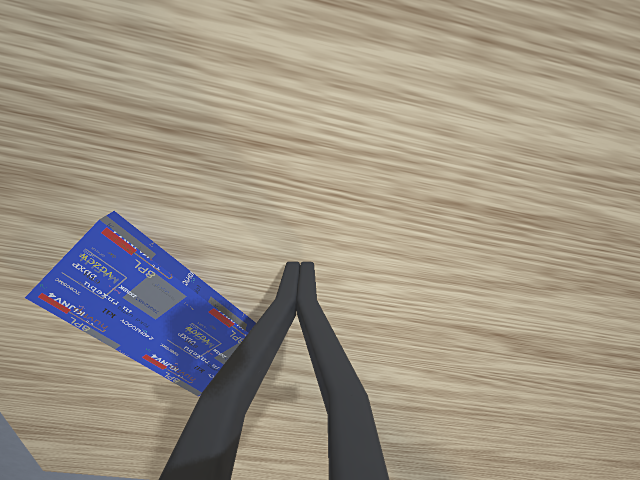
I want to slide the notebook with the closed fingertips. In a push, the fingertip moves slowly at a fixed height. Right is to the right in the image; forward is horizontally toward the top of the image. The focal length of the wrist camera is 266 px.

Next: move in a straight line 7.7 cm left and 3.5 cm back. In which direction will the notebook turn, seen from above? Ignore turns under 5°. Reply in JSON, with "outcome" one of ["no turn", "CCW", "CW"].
{"outcome": "no turn"}
